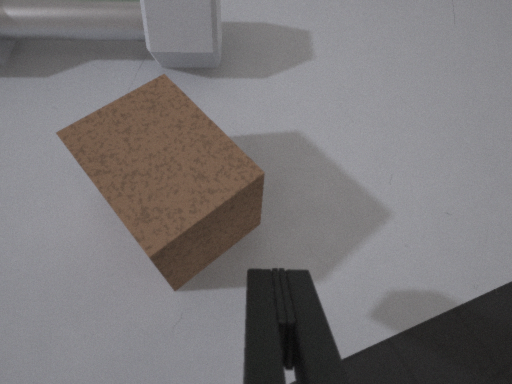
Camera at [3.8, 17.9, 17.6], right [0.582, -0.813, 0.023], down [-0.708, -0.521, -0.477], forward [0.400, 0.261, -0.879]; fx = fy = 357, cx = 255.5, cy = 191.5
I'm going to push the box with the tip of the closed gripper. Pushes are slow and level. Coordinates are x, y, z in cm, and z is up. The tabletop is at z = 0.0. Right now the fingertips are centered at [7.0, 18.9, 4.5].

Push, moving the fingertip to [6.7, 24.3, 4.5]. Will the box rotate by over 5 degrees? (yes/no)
yes
